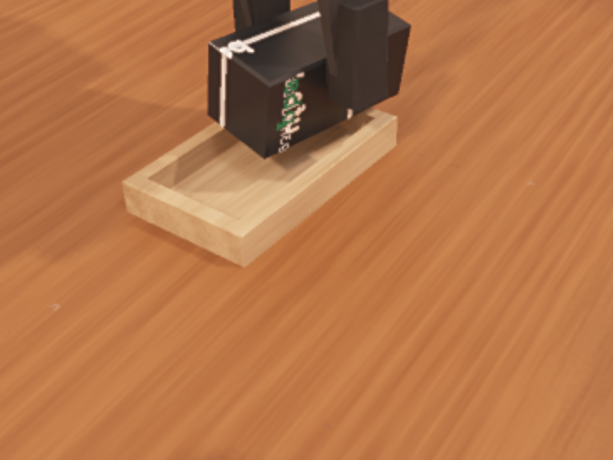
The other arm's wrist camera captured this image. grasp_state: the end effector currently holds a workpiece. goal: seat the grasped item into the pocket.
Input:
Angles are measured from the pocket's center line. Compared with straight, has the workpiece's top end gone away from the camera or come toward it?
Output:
Toward

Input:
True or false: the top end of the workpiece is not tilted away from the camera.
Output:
True

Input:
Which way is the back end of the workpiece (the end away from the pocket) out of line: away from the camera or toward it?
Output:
Toward it

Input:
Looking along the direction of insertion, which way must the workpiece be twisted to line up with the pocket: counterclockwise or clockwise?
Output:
counterclockwise

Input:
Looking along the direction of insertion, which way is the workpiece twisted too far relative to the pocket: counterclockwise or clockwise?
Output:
clockwise

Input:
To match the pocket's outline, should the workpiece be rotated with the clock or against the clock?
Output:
against

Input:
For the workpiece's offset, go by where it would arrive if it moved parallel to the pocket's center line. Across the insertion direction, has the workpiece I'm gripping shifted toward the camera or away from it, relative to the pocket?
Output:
It has shifted away from the camera.

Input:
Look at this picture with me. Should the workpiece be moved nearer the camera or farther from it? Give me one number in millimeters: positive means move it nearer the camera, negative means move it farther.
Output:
+13 mm

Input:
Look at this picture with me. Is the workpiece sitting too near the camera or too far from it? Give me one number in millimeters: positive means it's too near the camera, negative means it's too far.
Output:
-13 mm

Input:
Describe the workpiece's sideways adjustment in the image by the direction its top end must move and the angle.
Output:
Left, 7°

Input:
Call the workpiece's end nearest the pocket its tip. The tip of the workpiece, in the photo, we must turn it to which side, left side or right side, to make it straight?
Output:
right

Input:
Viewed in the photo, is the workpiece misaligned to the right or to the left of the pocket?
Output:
Right
